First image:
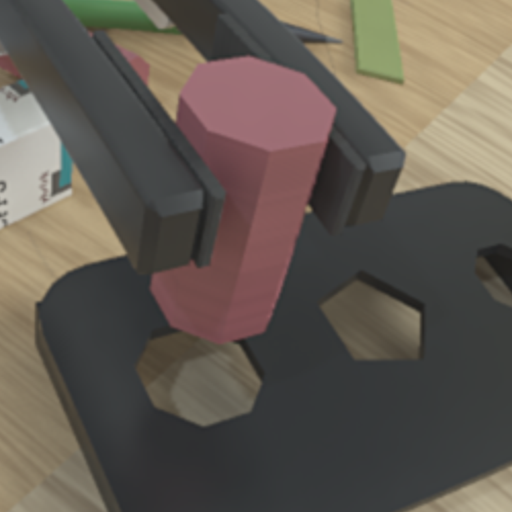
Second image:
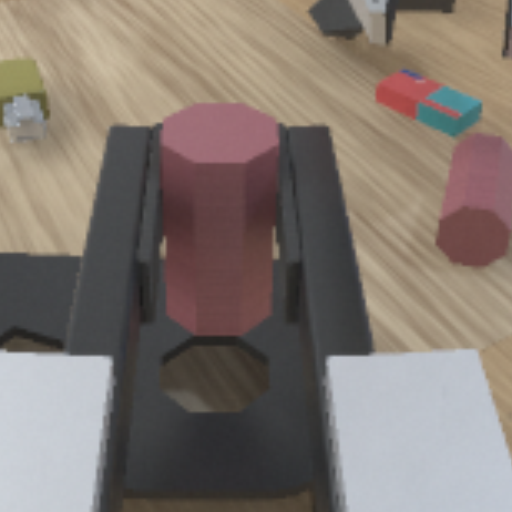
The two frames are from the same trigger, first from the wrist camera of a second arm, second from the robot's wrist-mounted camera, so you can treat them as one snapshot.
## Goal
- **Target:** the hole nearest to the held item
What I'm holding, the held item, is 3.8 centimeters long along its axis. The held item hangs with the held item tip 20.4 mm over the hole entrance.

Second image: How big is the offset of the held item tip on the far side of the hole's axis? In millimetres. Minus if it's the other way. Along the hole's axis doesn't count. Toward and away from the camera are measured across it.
0
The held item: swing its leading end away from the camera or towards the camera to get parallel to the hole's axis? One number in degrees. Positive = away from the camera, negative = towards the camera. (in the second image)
0
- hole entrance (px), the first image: (200, 369)
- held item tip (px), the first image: (214, 292)
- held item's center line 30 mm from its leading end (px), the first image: (249, 146)
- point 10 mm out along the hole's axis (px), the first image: (209, 334)
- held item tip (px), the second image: (218, 300)
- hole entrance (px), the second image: (214, 372)
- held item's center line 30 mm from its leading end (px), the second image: (219, 169)
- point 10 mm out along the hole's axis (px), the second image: (214, 338)
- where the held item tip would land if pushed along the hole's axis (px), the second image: (218, 374)
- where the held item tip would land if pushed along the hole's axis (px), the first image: (195, 368)
